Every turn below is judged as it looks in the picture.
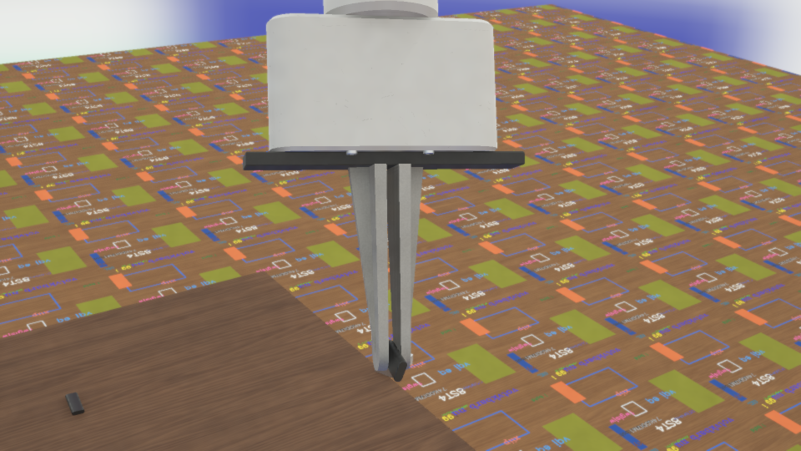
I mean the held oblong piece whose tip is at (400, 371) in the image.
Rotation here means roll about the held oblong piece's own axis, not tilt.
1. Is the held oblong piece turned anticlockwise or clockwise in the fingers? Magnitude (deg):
clockwise, 18°
